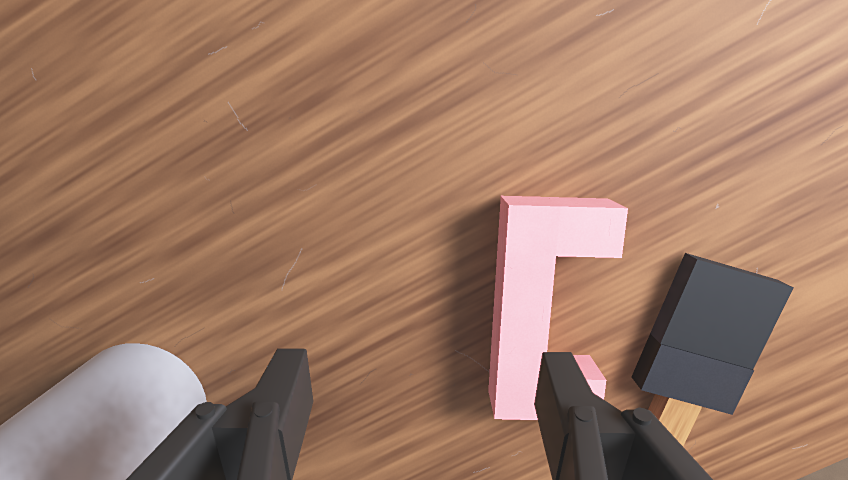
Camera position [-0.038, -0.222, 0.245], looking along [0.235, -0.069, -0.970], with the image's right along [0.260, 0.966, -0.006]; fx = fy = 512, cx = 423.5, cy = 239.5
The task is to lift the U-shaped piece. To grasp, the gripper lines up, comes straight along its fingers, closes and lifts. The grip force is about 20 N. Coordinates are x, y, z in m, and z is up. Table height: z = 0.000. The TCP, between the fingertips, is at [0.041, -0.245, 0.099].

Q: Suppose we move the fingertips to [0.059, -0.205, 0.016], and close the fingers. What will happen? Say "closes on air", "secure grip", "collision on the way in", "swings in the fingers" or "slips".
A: secure grip

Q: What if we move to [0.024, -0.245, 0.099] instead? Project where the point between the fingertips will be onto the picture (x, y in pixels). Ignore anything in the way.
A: [409, 330]

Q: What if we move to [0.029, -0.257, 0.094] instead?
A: [377, 348]

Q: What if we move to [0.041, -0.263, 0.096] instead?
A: [369, 387]

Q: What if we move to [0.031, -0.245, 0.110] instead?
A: [415, 371]
